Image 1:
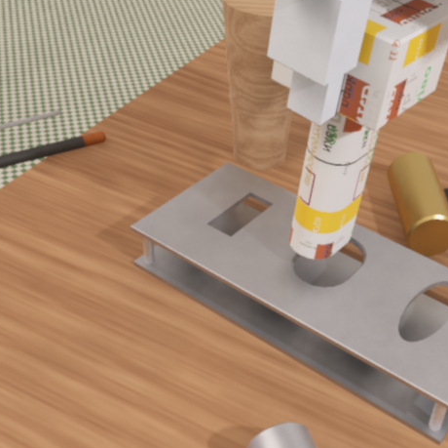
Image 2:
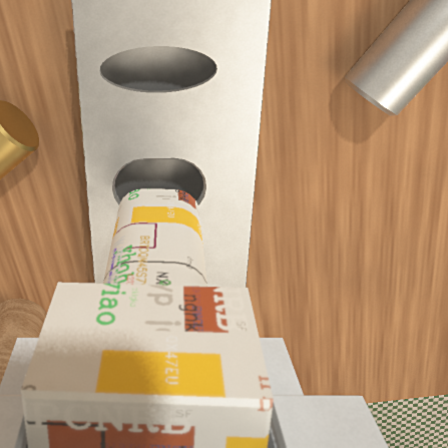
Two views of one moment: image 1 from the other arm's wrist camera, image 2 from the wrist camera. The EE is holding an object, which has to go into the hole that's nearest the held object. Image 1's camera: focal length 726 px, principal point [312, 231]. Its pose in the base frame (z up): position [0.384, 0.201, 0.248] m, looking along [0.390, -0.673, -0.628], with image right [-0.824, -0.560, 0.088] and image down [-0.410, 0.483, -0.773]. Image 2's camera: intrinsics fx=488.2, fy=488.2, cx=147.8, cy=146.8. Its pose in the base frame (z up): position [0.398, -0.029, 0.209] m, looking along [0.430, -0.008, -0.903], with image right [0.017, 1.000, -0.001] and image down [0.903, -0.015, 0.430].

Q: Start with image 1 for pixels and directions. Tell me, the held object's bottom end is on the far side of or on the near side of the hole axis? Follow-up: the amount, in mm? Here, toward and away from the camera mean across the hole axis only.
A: 3.4 mm to the far side
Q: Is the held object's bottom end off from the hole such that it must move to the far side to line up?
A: no
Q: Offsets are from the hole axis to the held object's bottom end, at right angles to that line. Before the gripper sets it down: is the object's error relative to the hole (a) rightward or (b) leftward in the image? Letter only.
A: b
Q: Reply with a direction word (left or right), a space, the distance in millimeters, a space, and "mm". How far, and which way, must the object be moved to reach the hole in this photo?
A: right 5.4 mm
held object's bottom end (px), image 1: [320, 238]
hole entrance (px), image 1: [329, 258]
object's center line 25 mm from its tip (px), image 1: [330, 195]
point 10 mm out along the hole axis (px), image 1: [331, 242]
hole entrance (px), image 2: [159, 188]
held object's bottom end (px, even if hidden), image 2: [158, 212]
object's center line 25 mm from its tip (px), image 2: [157, 244]
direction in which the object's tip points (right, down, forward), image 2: [0.04, -0.37, 0.93]
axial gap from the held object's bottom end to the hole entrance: 9.0 mm
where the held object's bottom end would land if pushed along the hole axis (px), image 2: [158, 200]
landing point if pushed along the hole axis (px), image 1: [318, 252]
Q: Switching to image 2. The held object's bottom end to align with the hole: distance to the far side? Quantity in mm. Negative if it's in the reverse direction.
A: -6.4
